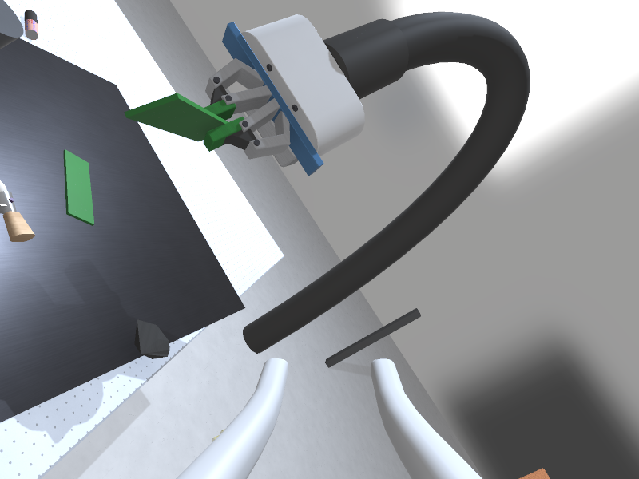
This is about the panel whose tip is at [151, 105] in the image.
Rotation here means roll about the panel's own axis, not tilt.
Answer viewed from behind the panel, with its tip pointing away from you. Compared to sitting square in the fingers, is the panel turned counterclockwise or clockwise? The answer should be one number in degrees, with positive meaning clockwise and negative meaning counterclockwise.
-15.4
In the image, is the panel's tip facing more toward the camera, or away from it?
toward
